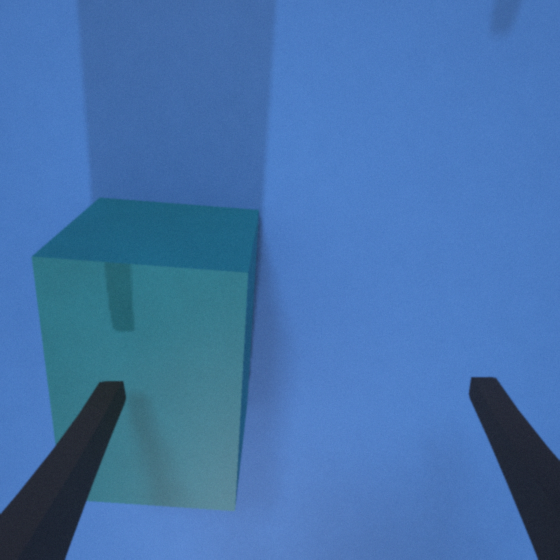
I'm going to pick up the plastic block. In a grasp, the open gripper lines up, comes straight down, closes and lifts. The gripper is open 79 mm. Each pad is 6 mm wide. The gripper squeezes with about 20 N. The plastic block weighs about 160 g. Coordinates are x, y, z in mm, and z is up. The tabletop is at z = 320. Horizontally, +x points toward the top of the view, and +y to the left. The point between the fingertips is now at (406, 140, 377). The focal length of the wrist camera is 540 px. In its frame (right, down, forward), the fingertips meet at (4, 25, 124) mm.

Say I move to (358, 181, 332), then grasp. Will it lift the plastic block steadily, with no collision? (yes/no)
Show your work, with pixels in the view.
Open fingertips: (59, 425) and (287, 423)
Their height above the table: 12 mm
Way in: clear.
The fingers overlap it by 36 mm from their tips.
Width at the pads: 48 mm
Once gripped, the pads press on it head-on.
Weight: about 160 g
Center of mass: (164, 348), 37 mm horizontally from the middle of where it's gripped
The pads can hold that.
Answer: yes

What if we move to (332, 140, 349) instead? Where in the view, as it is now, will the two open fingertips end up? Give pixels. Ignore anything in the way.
(174, 522) and (411, 521)
